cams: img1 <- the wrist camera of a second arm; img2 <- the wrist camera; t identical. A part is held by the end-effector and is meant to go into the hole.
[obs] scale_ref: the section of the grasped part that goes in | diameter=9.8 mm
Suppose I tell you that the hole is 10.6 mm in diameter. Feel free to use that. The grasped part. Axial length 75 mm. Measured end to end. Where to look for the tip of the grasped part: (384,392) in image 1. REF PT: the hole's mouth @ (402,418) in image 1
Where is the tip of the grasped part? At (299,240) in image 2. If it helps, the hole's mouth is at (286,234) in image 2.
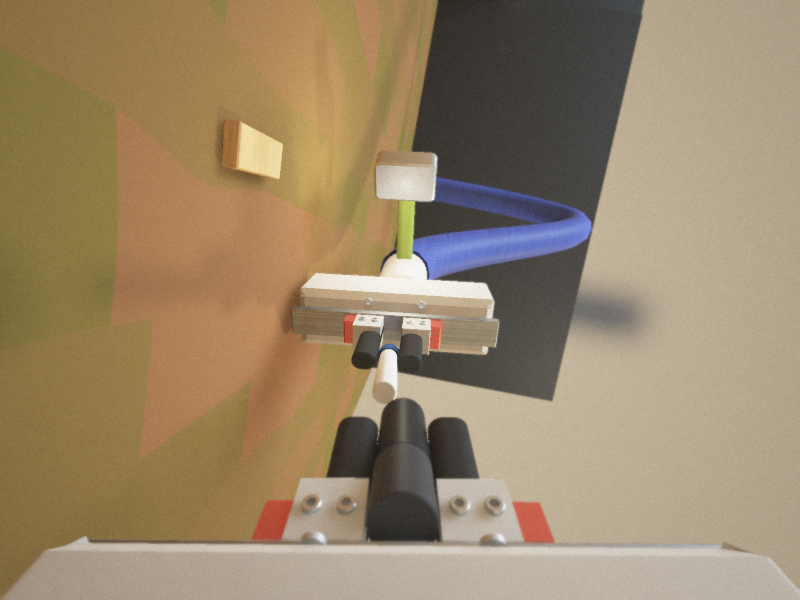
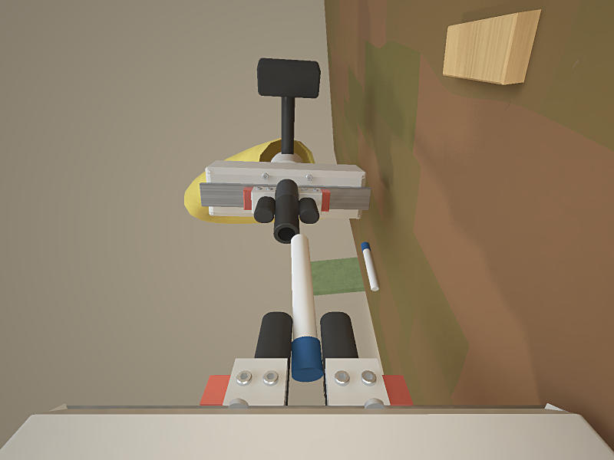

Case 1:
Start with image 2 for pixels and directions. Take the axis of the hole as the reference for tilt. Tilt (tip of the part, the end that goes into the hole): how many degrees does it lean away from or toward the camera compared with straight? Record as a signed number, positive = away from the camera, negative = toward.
-2°
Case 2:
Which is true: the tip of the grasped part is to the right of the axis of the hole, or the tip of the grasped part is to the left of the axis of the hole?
Right
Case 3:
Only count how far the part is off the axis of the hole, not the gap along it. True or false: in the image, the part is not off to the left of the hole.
True
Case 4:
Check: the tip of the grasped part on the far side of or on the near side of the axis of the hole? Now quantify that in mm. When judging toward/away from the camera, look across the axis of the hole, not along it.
5.0 mm to the near side
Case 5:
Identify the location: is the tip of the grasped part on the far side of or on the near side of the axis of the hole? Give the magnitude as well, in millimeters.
5.0 mm to the near side
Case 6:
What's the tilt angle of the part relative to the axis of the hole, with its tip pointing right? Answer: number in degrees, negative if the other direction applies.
-1
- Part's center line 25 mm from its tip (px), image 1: (386,375)
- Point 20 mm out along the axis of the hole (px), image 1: (403,398)
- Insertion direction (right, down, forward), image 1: [-0.01, 0.10, -0.99]
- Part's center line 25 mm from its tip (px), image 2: (301,273)
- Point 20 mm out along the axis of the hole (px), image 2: (286,256)
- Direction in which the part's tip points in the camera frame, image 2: [-0.06, -0.64, 0.77]
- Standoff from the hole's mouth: 11.7 mm
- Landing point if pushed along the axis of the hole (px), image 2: (299,227)
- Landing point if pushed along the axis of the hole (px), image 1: (382,404)
